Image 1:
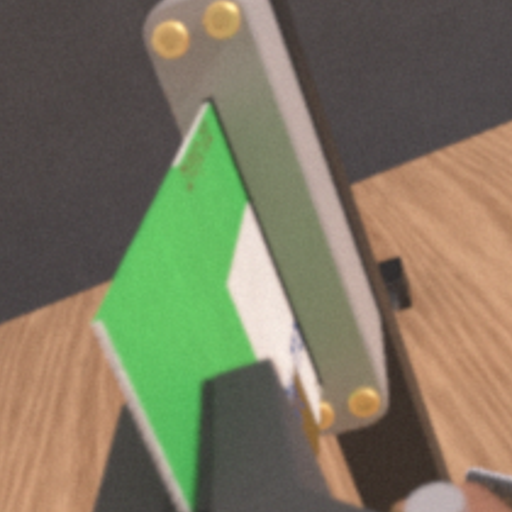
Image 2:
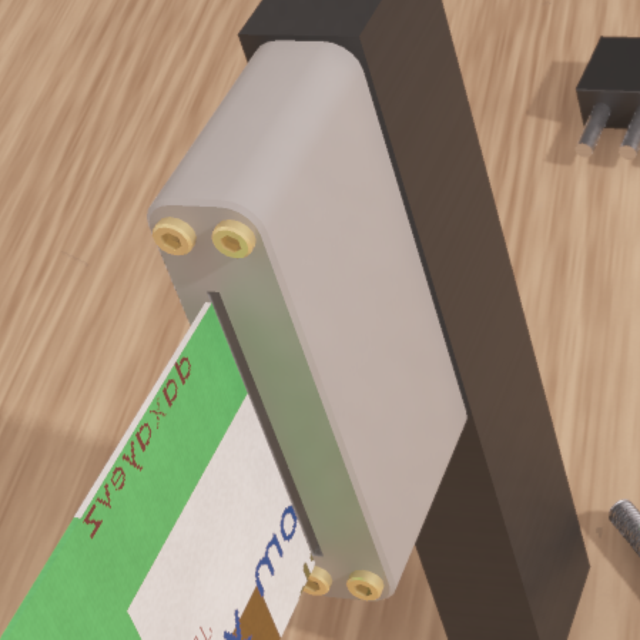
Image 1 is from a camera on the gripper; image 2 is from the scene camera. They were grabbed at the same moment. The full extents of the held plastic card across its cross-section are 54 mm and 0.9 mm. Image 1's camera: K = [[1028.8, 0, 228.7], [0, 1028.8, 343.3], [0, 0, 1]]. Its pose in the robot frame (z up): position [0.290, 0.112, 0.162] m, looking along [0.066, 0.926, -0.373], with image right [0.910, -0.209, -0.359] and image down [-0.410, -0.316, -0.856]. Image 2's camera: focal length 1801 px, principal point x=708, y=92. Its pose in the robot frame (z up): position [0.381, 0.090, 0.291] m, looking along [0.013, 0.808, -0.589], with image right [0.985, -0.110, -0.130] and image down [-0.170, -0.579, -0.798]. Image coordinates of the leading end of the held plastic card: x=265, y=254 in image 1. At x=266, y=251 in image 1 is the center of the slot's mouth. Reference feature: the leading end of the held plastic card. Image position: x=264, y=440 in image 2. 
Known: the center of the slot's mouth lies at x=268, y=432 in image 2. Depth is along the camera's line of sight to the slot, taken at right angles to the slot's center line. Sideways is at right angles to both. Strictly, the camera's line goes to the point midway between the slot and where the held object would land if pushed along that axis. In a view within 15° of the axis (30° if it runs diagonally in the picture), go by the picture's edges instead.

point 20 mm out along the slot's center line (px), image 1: x=258, y=296
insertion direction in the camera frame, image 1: [0.09, -0.43, 0.90]
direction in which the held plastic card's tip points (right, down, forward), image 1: [0.09, -0.42, 0.90]
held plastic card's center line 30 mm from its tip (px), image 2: x=172, y=613
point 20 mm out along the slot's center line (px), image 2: x=210, y=543
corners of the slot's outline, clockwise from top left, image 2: x=207, y=293, x=220, y=294, x=323, y=554, x=311, y=553
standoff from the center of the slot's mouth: 1.5 mm
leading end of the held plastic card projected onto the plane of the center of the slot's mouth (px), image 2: x=268, y=432
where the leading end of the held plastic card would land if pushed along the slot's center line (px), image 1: x=265, y=251
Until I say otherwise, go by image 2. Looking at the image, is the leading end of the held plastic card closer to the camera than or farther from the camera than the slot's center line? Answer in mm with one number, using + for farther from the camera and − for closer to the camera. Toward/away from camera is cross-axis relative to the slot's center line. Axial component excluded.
0.0
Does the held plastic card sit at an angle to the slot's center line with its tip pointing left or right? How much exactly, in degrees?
0°
